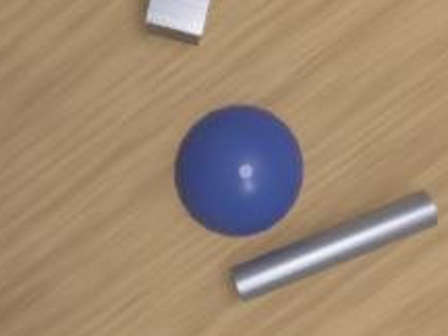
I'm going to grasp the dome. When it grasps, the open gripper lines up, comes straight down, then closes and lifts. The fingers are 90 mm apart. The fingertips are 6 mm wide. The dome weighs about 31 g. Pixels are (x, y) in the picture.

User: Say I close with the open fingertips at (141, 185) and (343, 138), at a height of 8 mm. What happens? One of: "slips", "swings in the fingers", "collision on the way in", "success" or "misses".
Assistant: success
